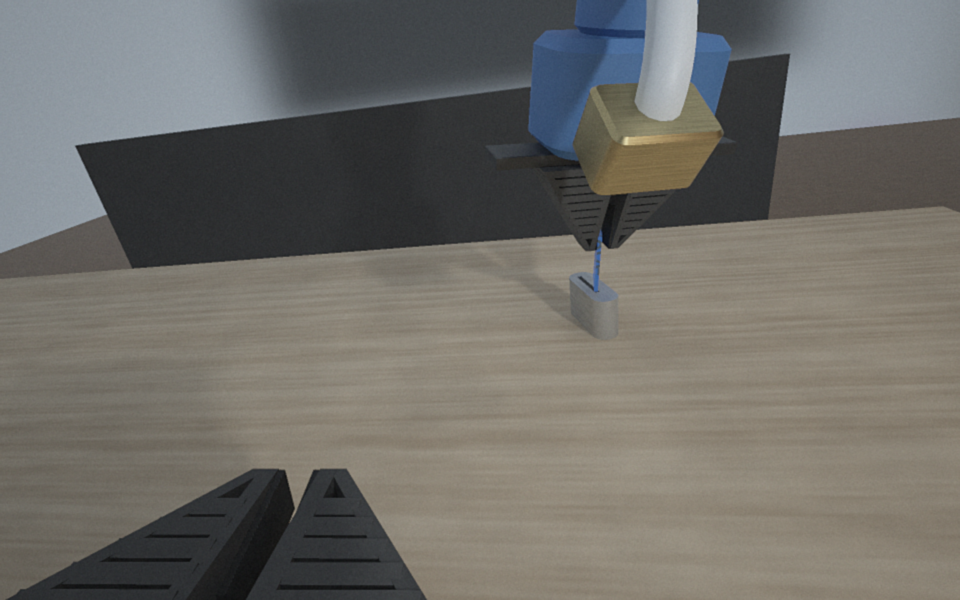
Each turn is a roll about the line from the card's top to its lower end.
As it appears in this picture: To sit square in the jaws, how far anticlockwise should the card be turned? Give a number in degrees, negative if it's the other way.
24
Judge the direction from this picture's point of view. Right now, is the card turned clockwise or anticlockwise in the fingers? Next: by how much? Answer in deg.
Clockwise, 24°
